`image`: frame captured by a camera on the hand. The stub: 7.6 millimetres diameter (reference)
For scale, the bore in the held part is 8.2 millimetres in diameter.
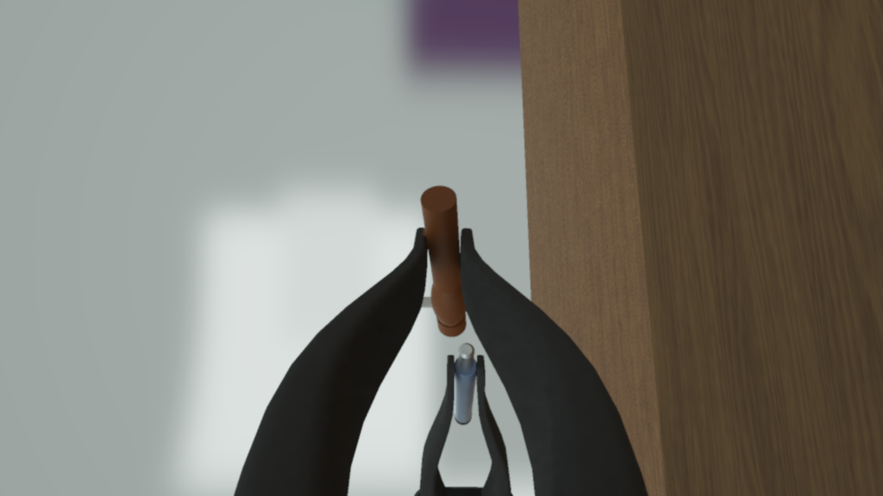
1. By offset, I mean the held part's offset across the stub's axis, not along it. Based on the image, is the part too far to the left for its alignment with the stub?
Yes

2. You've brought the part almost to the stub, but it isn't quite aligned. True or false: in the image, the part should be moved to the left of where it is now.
False

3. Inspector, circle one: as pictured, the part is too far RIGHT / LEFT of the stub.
Left

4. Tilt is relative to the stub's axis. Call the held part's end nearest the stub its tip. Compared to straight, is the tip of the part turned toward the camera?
Yes

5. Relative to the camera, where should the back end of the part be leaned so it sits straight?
Toward the camera

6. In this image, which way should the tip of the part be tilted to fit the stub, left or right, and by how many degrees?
Left, 3 degrees
